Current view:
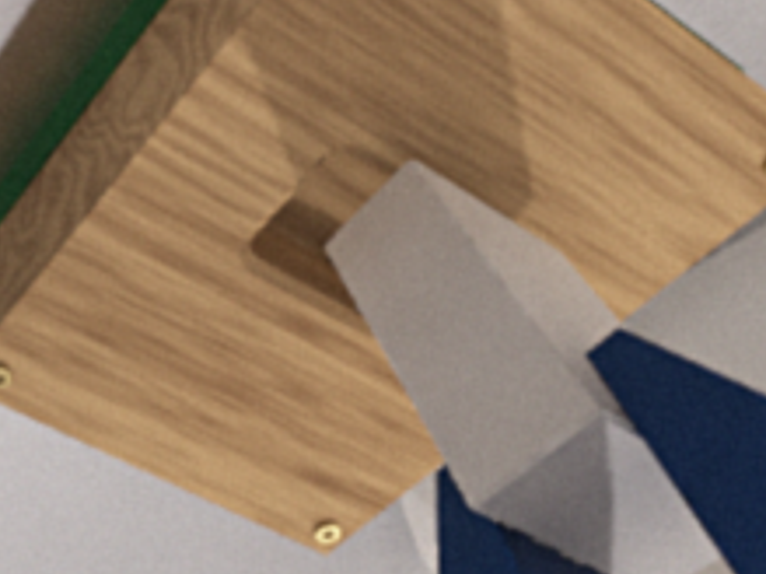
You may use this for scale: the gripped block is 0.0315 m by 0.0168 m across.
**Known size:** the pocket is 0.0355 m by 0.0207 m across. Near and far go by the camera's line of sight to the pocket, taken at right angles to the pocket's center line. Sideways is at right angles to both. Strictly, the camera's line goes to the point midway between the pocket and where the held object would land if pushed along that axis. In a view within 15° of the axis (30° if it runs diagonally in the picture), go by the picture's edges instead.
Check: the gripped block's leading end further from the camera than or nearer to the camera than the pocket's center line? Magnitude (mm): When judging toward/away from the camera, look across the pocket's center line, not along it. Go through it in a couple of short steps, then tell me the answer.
Leading end at x=441, y=249, pocket at x=378, y=254
Gap along the axis ≈ 6.5 mm
Pushed straight in, it lands at x=425, y=226
Its miss has a component of 0.3 px nearer to the camera
Scale that way ≈ 5.07 px/mm
Offset = 0.3 / 5.07 = 0.1 mm
=> 0.1 mm nearer
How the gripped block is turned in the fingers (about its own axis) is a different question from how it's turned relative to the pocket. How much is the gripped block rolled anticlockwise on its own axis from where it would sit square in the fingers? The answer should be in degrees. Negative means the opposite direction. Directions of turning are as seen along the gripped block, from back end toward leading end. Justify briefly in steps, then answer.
Across its leading end, its midline runs from x=401, y=287 to x=484, y=209
Square in the fingers, that would run from x=401, y=287 to x=484, y=209
So it's rolled about 0°
=> 0
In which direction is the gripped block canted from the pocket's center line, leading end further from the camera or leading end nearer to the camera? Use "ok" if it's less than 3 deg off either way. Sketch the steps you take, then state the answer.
If it were straight, the gripped block would be seen about 41° from end-on
It's seen about 41° from end-on
Its back end leans 41 - 41 = 0°
=> ok
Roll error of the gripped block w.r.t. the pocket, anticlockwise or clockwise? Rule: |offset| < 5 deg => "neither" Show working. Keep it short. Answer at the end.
Across its leading end, its midline runs from x=401, y=287 to x=484, y=209
Matched to the pocket, that would run from x=401, y=287 to x=484, y=209
So it's rolled about 0°
=> neither
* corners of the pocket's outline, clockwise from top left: x=344, y=149, x=513, y=253, x=408, y=346, x=244, y=255
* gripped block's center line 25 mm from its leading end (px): x=514, y=351
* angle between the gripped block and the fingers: 0 deg
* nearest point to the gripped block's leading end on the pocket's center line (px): x=392, y=277
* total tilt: 0 deg
